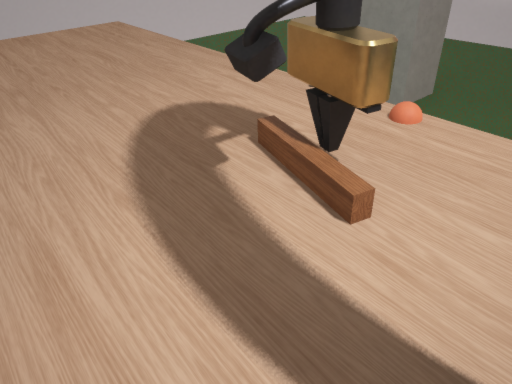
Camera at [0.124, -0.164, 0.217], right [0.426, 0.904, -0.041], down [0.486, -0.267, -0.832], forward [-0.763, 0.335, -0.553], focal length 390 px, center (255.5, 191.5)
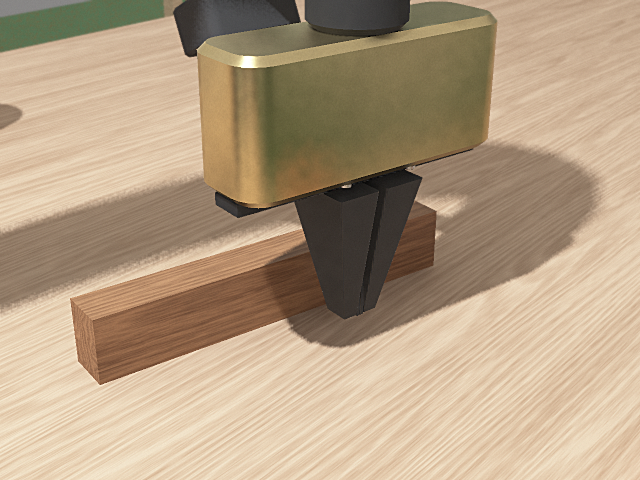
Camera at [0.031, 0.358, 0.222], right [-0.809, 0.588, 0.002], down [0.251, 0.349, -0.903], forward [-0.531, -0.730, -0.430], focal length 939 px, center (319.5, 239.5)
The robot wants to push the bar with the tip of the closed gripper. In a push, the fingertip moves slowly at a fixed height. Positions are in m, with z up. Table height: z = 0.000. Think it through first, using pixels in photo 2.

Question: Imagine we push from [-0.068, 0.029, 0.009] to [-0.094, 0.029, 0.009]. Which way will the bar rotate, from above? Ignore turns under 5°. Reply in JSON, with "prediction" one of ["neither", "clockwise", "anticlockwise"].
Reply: Center of mass: [271, 280]
Path: [43, 370] to [100, 350]
The line of the push goes through the center of mass.
That leaves almost no lever to turn it.
Answer: {"prediction": "neither"}
